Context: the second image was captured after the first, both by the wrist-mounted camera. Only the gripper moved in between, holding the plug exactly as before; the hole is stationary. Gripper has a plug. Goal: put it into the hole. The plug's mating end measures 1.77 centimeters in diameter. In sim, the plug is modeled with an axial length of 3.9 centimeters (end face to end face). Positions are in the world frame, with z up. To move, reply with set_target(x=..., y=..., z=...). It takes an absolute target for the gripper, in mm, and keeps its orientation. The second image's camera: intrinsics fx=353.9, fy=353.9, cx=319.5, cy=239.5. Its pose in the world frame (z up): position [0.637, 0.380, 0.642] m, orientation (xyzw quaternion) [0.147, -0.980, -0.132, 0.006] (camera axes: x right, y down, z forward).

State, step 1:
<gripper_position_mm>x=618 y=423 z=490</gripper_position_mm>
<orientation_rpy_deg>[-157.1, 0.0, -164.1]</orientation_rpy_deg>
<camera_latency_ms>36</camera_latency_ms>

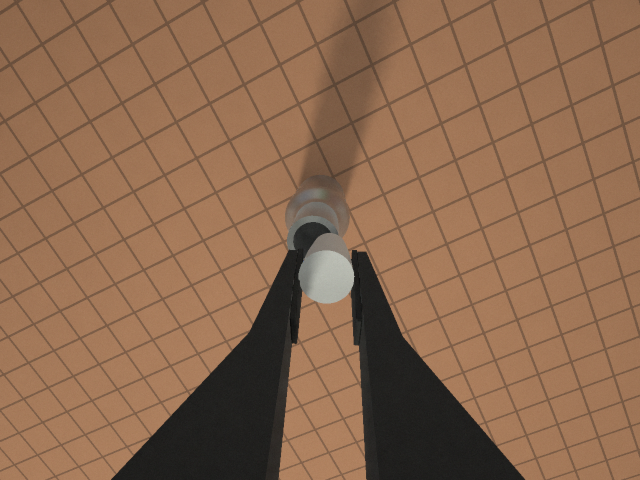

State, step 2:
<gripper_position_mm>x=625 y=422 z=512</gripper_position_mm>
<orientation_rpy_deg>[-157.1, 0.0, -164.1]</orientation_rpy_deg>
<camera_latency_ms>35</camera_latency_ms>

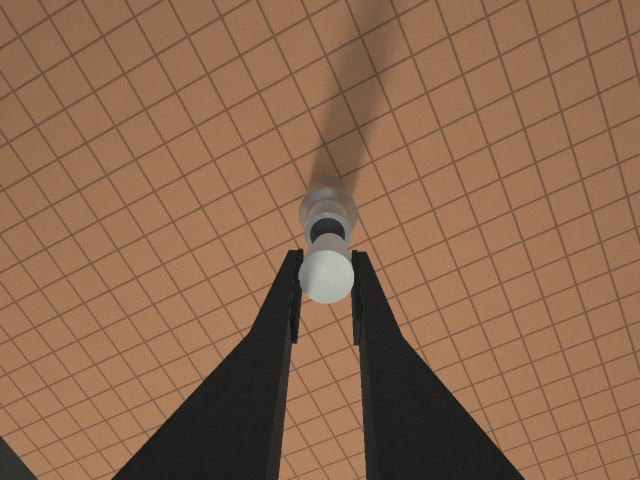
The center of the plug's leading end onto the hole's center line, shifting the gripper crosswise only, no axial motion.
set_target(x=626, y=422, z=512)
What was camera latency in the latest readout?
35 ms
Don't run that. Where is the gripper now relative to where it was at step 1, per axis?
x=7 y=-1 z=22
